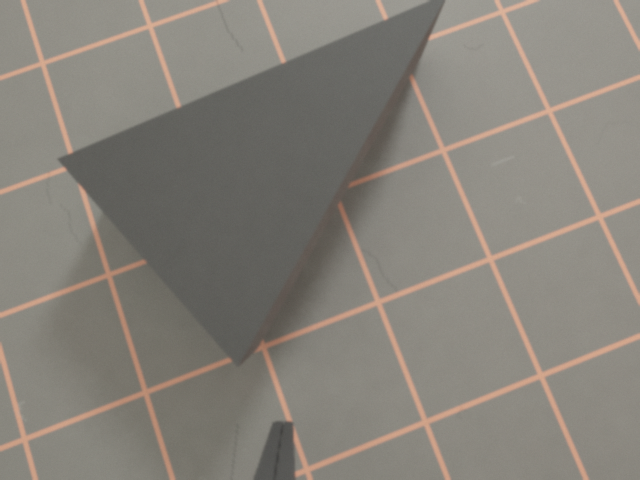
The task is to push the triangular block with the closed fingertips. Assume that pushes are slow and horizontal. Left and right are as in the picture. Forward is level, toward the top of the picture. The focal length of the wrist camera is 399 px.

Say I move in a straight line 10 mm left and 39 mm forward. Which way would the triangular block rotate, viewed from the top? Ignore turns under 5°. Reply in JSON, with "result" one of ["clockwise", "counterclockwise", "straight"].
{"result": "clockwise"}
